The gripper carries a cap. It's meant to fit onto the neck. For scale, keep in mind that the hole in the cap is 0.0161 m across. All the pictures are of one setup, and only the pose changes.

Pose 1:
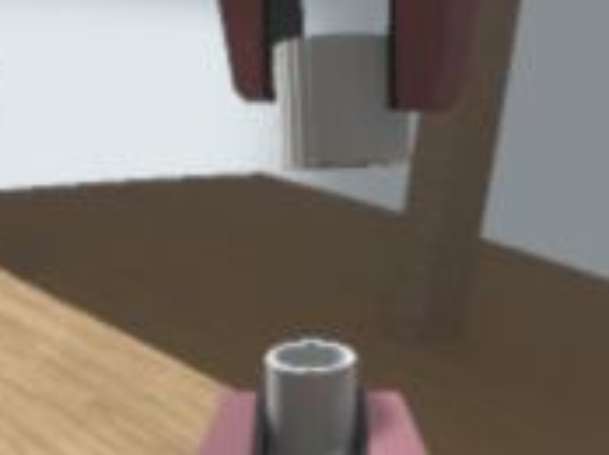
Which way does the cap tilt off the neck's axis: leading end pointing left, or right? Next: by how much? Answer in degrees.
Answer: 2.6° right
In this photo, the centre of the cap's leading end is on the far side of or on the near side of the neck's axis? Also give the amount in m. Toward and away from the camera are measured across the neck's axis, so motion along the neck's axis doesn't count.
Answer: 0.0007 m to the near side
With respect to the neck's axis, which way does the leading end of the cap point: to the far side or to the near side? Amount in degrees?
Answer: 12.0° to the near side
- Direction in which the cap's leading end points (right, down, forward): [0.05, 0.98, 0.19]
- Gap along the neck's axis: 0.0314 m

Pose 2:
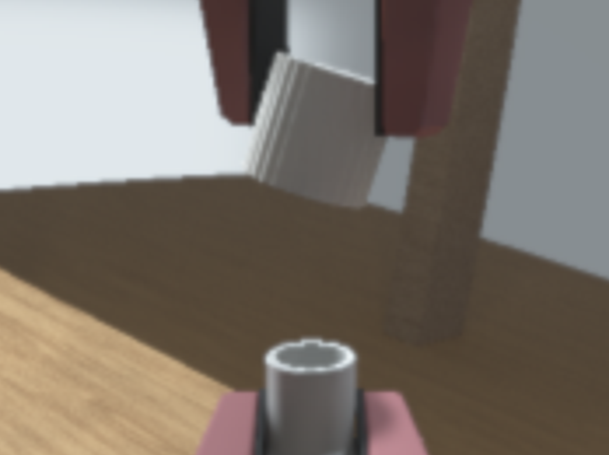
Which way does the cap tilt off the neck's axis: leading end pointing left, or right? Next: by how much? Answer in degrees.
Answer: 17.6° left
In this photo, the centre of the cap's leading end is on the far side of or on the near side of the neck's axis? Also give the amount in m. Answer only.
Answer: 0.0015 m to the far side
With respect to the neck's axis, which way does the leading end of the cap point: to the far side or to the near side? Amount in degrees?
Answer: 0.4° to the near side
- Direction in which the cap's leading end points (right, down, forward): [-0.30, 0.88, 0.37]
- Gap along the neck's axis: 0.0278 m

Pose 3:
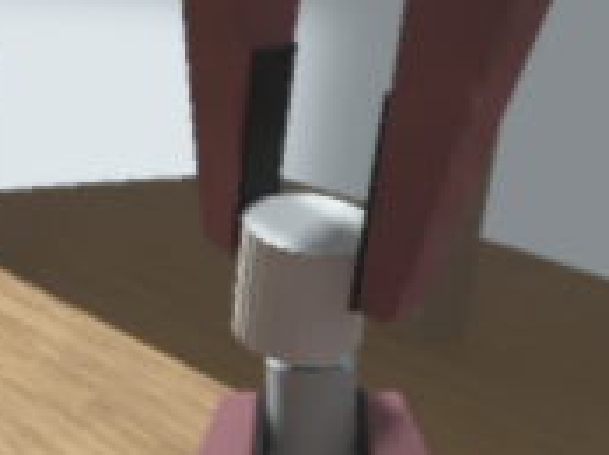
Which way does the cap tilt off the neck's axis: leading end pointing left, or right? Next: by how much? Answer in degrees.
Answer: 7.3° left
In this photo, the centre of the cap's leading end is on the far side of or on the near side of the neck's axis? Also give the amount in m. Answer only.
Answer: 0.0042 m to the near side
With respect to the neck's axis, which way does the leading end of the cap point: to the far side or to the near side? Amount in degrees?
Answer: 14.3° to the far side
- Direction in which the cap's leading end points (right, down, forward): [-0.12, 0.79, 0.60]
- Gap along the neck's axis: 0.0060 m

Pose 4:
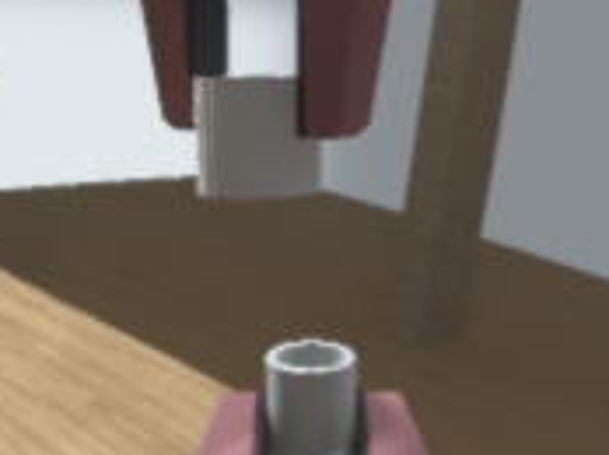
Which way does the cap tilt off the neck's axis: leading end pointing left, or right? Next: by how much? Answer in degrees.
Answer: 0.7° right
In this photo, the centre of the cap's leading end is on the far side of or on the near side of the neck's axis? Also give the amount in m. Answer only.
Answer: 0.0070 m to the far side
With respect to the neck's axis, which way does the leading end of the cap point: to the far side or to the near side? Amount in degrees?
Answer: 2.6° to the near side
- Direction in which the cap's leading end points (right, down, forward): [0.02, 0.94, 0.35]
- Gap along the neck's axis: 0.0262 m

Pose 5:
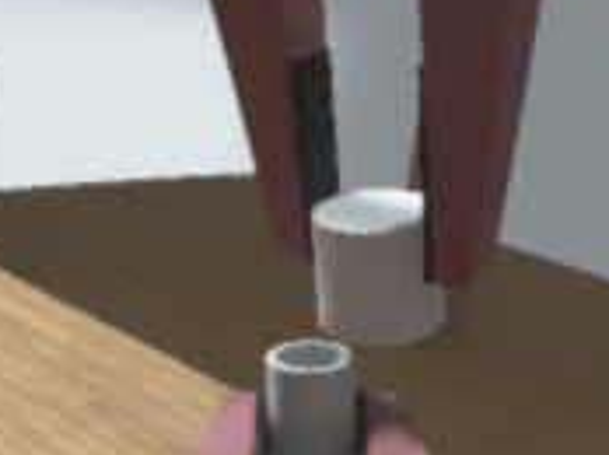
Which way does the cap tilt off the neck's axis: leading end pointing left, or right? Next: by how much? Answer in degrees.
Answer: 3.7° right
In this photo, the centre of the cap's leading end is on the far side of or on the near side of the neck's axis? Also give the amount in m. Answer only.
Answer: 0.0030 m to the far side
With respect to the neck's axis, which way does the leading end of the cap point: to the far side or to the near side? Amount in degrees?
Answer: 8.4° to the far side
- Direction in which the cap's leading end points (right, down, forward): [0.07, 0.85, 0.52]
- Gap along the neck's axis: 0.0056 m

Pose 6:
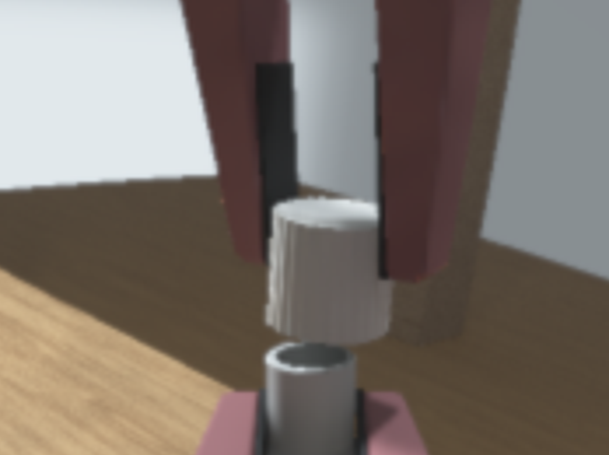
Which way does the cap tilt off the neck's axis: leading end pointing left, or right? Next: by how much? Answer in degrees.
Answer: 4.0° left
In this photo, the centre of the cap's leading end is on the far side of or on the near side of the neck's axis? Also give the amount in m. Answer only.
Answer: 0.0047 m to the far side
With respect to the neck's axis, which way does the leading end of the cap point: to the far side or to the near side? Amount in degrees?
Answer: 2.4° to the far side
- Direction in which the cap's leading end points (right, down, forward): [-0.06, 0.90, 0.43]
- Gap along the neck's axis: 0.0042 m
